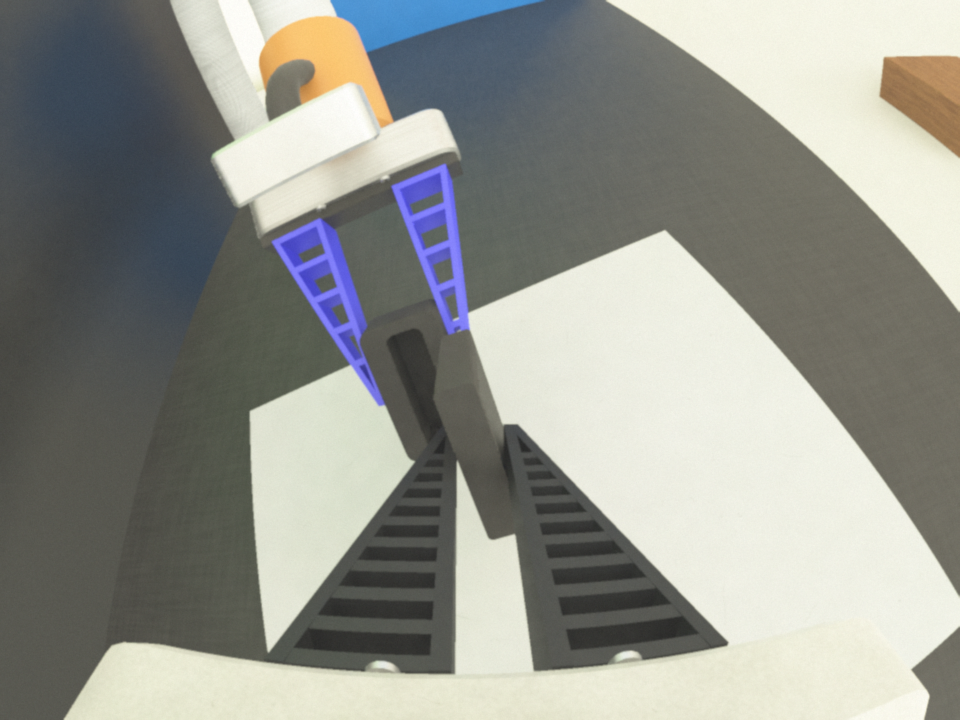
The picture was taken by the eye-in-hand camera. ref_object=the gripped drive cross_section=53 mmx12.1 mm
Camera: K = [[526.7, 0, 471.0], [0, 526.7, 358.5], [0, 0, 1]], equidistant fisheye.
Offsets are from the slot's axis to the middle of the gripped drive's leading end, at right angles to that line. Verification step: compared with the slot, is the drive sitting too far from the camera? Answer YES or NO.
NO
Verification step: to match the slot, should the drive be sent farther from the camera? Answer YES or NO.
YES
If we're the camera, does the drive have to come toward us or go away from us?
away from us
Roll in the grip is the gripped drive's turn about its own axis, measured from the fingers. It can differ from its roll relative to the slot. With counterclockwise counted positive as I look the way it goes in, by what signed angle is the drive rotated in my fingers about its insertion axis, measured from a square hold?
18°
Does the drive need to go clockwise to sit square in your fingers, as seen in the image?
Yes
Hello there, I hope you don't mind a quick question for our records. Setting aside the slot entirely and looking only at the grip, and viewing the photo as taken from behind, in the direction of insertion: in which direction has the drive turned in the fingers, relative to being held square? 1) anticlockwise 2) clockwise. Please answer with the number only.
1
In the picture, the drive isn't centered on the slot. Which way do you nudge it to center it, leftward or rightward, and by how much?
Leftward, 21 mm
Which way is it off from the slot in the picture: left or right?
Right
